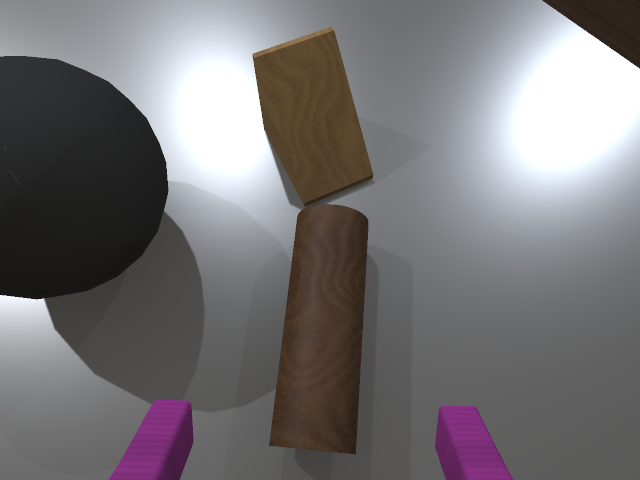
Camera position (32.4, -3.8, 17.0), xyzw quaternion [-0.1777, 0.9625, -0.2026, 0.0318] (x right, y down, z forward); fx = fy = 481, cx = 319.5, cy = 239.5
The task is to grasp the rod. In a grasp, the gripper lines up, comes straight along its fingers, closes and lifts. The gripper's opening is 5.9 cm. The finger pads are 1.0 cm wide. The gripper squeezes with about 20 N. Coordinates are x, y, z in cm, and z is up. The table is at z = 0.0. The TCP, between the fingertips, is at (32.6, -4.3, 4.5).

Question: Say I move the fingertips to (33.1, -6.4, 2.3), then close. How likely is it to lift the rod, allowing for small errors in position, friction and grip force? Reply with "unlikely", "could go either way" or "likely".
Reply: could go either way

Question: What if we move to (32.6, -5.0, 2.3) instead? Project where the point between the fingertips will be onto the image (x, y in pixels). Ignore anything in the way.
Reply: (322, 406)

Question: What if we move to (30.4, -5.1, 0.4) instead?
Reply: (385, 430)

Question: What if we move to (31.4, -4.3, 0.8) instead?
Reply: (349, 444)

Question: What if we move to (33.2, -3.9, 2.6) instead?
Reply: (287, 437)

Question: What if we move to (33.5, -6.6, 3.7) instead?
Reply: (311, 331)

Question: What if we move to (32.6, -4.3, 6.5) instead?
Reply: (314, 419)

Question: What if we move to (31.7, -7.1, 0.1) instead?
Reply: (367, 360)
